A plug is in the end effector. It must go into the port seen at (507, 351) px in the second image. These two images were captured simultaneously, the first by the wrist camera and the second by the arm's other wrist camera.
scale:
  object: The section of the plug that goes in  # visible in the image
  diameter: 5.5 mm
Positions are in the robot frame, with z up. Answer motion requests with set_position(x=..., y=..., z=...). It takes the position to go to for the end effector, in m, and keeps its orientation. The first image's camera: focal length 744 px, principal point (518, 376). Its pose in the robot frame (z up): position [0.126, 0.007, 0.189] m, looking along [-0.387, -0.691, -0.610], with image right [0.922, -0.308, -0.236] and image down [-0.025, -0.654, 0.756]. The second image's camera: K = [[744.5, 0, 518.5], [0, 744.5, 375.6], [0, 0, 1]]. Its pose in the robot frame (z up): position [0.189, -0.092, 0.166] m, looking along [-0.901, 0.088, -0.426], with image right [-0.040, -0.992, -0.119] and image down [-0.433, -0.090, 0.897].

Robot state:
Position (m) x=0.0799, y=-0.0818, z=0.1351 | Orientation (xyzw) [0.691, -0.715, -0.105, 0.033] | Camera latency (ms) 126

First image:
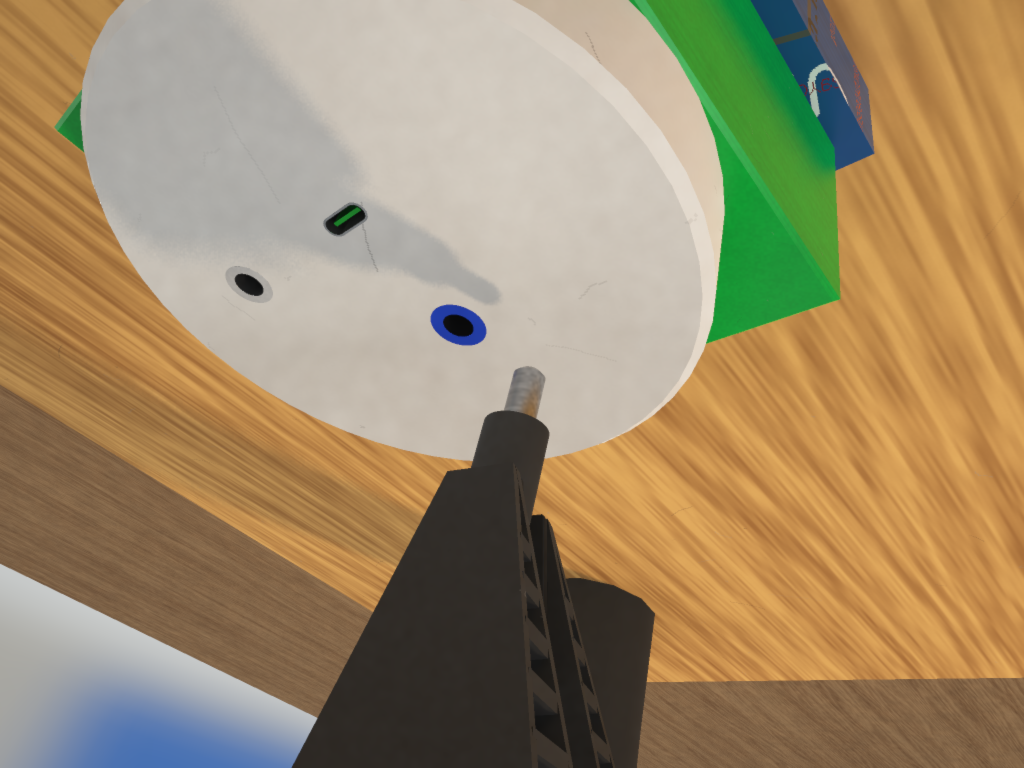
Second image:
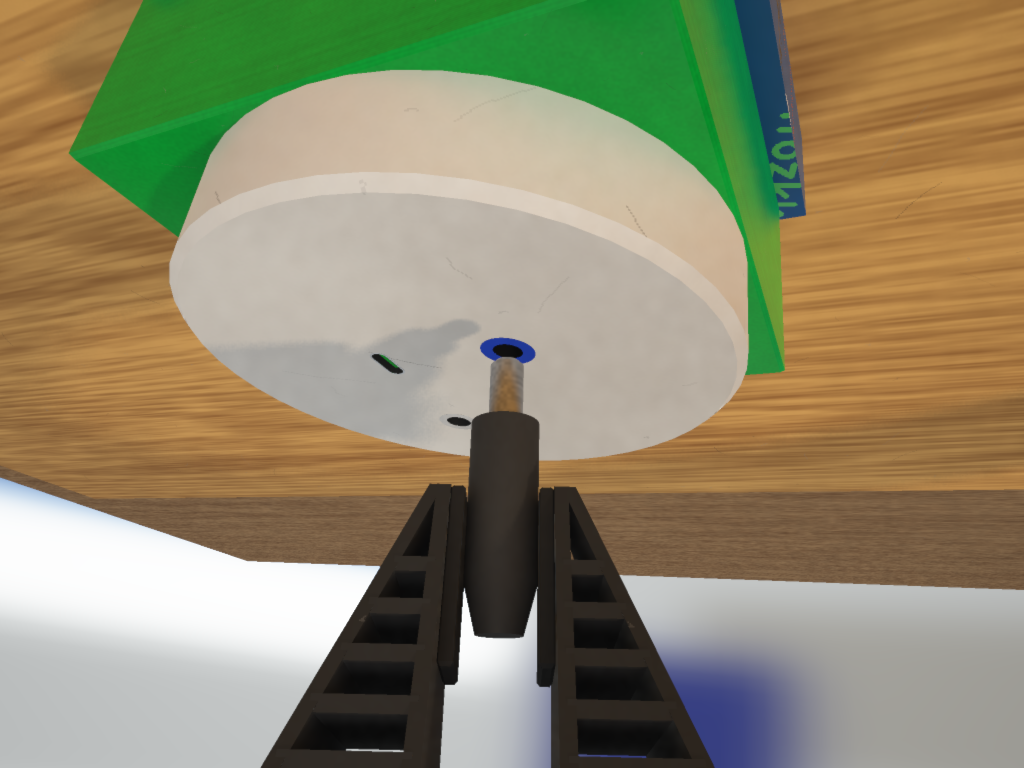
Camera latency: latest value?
126 ms

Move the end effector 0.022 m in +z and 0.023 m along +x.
set_position(x=0.1029, y=-0.0818, z=0.1571)

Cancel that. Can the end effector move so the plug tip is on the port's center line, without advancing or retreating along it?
set_position(x=0.0639, y=-0.0797, z=0.1351)
